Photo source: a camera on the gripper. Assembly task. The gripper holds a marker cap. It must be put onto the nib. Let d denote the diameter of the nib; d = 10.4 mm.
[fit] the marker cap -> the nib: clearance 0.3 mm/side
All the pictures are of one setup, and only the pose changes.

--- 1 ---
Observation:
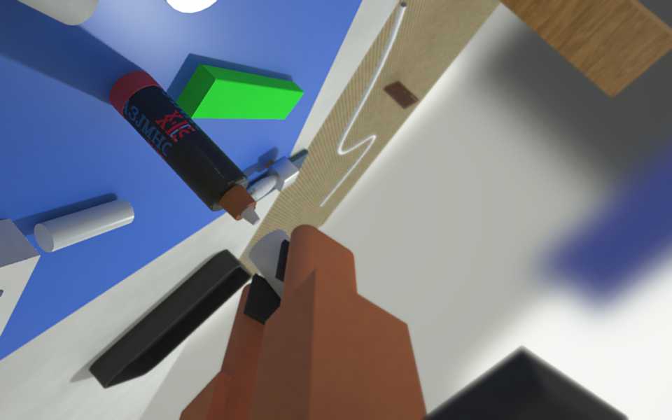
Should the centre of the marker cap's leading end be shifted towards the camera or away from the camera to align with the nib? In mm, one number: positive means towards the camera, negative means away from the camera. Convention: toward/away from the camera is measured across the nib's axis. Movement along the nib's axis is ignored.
-4.7
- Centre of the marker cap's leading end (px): (266,243)

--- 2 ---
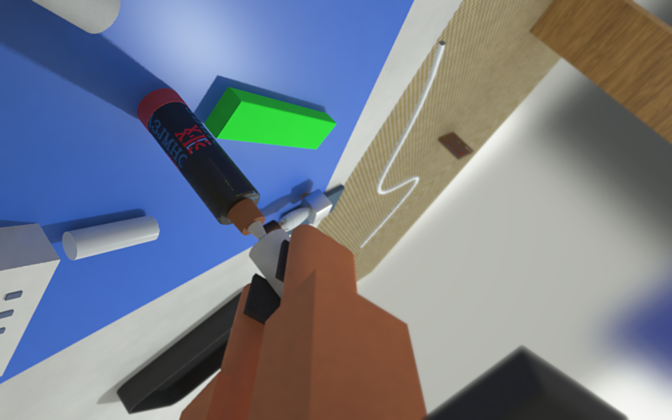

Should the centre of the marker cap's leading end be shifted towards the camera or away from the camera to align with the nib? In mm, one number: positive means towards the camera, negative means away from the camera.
-2.4
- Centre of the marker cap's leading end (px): (266,242)

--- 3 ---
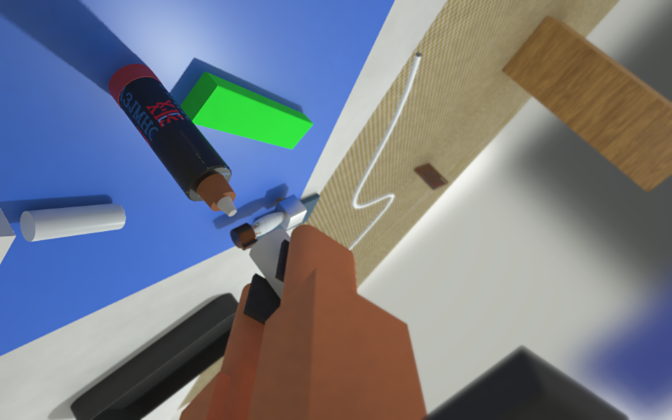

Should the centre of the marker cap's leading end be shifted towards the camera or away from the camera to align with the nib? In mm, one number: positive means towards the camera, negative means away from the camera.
5.0
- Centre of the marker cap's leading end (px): (267,242)

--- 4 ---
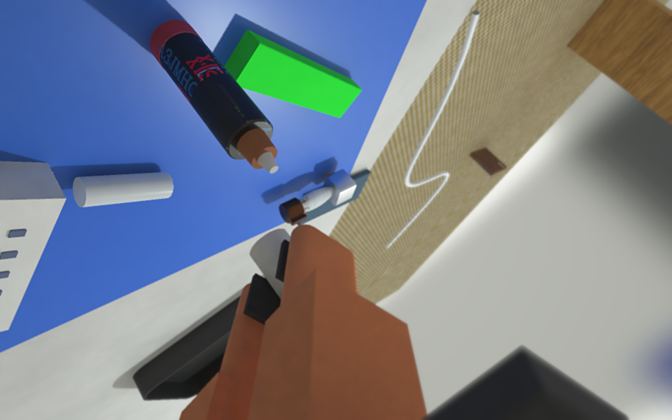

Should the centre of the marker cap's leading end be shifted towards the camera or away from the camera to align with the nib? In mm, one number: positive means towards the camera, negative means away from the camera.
16.4
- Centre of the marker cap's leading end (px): (267,242)
